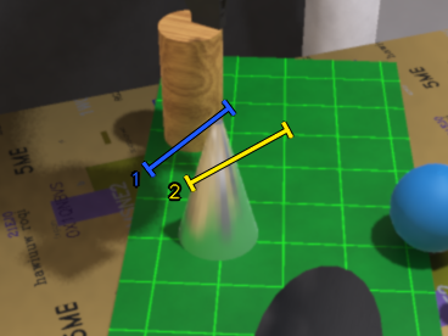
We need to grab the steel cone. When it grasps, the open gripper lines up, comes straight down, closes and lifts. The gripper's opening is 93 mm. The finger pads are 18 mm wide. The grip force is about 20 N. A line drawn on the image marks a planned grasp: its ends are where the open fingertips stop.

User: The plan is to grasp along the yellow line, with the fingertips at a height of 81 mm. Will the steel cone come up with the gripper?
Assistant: No.
